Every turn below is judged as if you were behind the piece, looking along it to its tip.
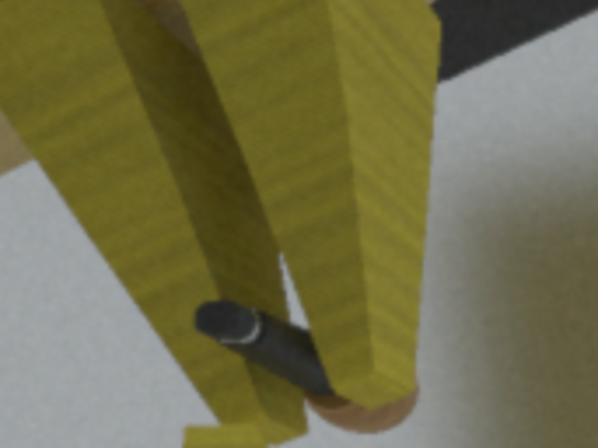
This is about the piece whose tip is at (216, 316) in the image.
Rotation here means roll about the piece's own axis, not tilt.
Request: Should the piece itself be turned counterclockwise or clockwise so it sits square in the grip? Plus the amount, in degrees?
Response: clockwise, 18°
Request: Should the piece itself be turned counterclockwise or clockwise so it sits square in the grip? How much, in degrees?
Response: clockwise, 18°
